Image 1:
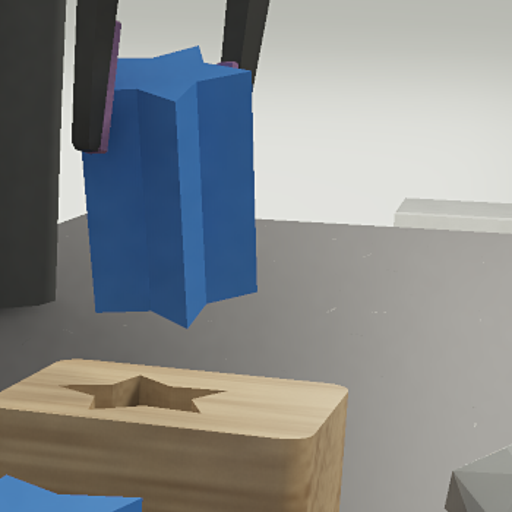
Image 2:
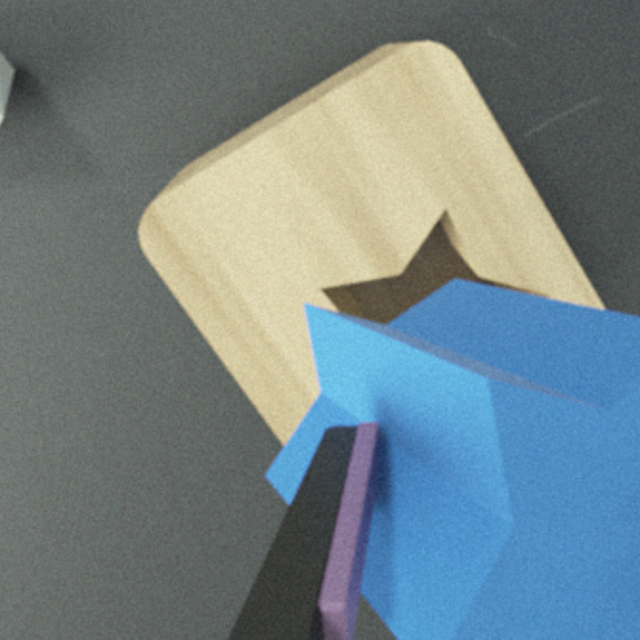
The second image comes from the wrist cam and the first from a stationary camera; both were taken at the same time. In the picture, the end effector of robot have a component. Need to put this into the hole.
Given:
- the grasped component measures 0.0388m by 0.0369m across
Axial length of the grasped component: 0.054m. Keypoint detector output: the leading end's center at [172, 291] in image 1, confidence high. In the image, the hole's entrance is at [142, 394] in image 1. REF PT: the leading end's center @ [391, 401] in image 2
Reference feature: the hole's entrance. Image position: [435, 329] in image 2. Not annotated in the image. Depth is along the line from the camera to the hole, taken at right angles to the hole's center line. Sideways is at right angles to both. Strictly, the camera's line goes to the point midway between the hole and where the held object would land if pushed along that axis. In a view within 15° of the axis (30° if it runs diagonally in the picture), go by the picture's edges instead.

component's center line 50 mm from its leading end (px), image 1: [160, 89]
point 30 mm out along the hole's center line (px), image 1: [147, 268]
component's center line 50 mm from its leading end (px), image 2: [593, 518]
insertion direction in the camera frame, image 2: [-0.19, -0.14, 0.97]
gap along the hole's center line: 23.6 mm
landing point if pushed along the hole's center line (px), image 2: [376, 346]
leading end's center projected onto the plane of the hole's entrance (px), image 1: [167, 387]
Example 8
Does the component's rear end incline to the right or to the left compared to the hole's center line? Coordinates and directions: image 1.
left
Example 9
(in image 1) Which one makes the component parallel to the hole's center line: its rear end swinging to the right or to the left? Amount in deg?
right, 5 degrees
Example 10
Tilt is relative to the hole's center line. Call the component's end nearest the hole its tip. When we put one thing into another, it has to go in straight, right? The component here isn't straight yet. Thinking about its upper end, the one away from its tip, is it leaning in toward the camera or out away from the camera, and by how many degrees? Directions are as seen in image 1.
In toward the camera, 17 degrees.
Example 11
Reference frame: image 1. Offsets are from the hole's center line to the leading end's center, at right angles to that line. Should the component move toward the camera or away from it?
toward
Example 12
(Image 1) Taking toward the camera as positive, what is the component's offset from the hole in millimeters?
-9.0 mm
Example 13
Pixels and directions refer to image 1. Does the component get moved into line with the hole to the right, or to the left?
left
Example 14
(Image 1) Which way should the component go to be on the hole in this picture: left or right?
left
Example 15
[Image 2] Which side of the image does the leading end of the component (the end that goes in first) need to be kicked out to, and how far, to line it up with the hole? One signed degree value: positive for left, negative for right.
-18°
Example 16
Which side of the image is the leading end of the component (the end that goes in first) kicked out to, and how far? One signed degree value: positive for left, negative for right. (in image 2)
18°
